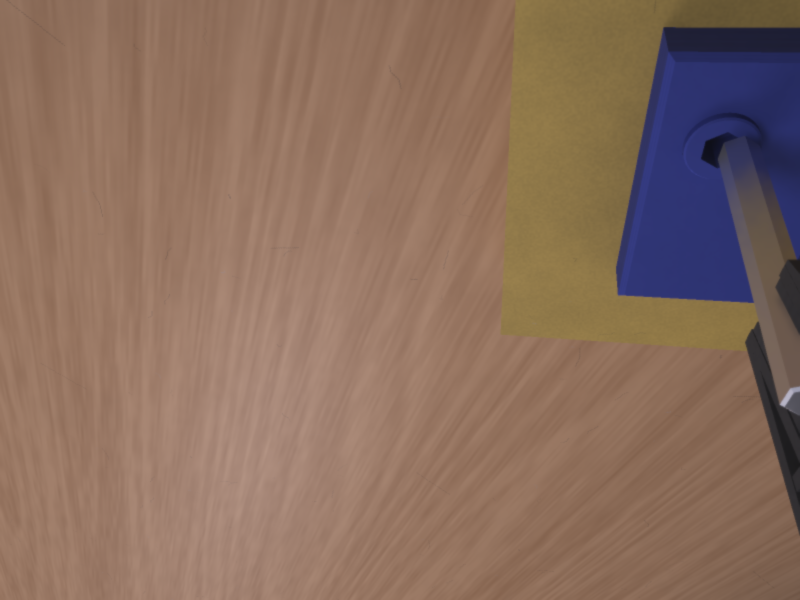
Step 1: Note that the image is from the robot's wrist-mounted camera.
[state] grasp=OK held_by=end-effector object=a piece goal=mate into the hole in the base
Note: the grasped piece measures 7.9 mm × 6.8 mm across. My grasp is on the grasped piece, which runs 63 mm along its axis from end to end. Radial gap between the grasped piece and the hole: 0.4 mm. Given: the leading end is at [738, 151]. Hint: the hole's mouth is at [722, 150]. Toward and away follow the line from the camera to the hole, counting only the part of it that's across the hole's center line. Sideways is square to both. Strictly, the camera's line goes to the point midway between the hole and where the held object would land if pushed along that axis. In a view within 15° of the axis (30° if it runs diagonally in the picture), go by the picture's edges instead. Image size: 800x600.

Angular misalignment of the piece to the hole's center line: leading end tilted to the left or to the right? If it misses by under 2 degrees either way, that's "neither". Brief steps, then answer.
Leading end at [738, 151]
50 mm back along its center line: [791, 336]
If it were straight, that would be at [791, 336]
The difference has a component of 0.0 px to the left
At about 7.29 px/mm, that's 0.0 / 7.29 = 0.0 mm
Its rear end leans asin(0.0 / 50) = 0° that way
So: neither

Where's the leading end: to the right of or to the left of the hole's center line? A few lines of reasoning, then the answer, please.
Leading end at [738, 151], hole at [722, 150]
Gap along the axis ≈ 0.1 mm
Pushed straight in, it lands at [737, 150]
Its miss has a component of 14.7 px to the right
Scale that way ≈ 5.53 px/mm
Offset = 14.7 / 5.53 = 2.7 mm
So: right

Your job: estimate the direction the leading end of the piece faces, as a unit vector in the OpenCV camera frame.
[0.15, -0.72, 0.68]

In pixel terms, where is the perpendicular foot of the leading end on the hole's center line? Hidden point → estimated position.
[722, 151]
